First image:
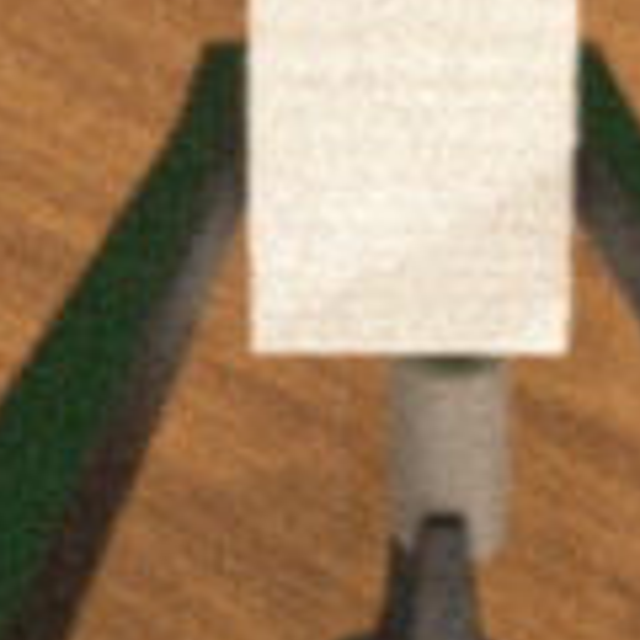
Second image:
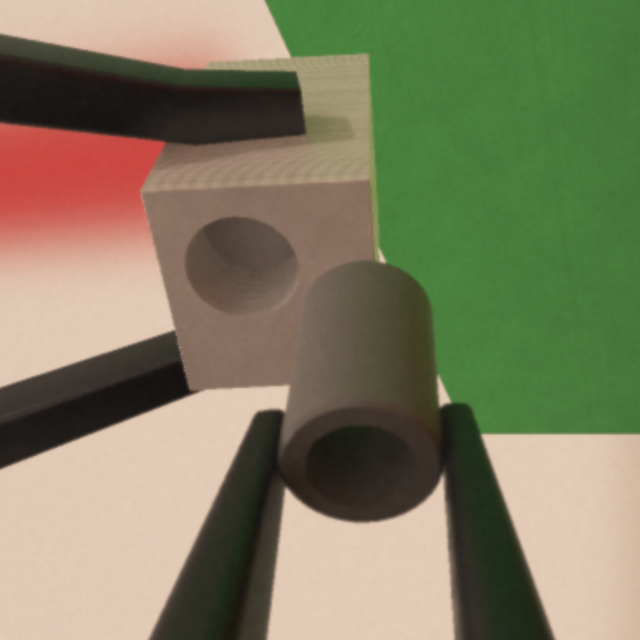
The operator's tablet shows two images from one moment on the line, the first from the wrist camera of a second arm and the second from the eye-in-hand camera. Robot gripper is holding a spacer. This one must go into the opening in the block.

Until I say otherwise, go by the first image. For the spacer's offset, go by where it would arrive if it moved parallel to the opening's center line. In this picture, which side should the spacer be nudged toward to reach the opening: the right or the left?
It should be nudged toward the left.
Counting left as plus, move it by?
1 mm
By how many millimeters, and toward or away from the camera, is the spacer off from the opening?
20 mm away from the camera.
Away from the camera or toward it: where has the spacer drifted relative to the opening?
Away from it
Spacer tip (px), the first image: (448, 339)
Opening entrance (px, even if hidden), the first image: (440, 286)
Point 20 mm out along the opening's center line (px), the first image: (438, 430)
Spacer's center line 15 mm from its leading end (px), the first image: (448, 436)
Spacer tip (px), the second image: (367, 319)
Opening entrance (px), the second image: (242, 269)
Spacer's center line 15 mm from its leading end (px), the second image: (364, 388)
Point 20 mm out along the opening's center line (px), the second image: (224, 342)
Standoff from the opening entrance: 0.021 m
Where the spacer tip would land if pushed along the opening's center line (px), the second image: (367, 243)
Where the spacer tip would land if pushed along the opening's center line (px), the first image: (451, 201)
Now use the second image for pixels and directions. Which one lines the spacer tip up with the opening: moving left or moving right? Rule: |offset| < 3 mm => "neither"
Left
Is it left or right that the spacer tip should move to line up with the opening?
Left
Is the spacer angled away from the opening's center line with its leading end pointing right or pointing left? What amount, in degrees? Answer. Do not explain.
1° right
